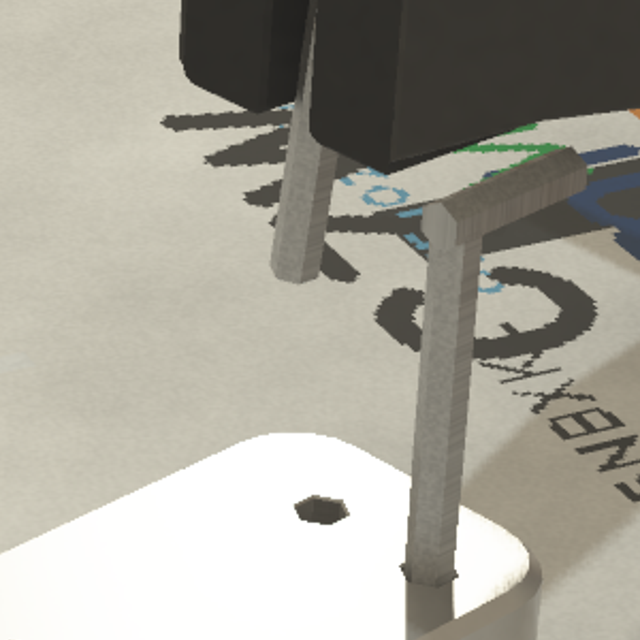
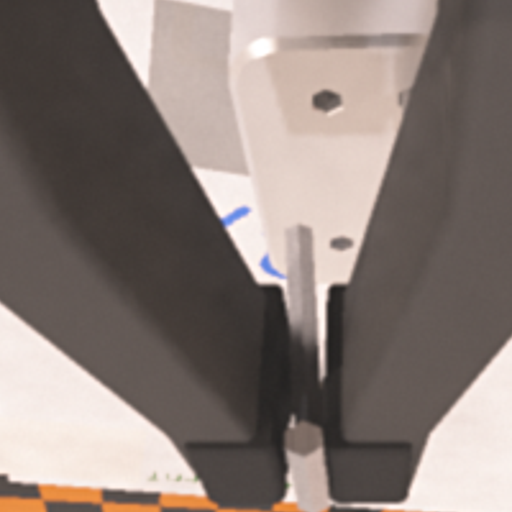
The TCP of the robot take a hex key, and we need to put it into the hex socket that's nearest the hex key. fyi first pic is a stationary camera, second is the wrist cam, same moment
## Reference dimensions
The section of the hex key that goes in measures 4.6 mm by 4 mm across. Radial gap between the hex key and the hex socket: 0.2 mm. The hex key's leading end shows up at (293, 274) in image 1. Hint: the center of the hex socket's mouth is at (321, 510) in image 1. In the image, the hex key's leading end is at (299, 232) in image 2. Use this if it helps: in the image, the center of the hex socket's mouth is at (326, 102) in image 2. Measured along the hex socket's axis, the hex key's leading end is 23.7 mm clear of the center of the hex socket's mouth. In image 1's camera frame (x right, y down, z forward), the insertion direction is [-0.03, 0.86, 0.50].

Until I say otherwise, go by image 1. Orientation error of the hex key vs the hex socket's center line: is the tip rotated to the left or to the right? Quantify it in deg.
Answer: Left, 4.8°
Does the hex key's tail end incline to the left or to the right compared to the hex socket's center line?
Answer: Right
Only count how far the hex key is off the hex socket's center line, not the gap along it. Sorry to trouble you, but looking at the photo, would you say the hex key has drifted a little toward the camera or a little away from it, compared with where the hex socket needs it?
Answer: away
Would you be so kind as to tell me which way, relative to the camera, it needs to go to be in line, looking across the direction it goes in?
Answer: Toward the camera
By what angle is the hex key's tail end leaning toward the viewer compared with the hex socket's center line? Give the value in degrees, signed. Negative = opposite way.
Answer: 0.1
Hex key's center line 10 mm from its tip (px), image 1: (308, 176)
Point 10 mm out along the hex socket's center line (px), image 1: (327, 417)
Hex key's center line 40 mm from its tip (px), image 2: (311, 480)
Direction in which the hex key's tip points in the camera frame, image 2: [-0.08, -0.87, 0.48]
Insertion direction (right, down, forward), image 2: [-0.02, -0.90, 0.43]
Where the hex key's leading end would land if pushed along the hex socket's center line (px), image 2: (301, 108)
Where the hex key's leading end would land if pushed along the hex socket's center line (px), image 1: (280, 497)
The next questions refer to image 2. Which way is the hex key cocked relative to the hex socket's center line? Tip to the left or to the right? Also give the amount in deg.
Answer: Left, 3.2°
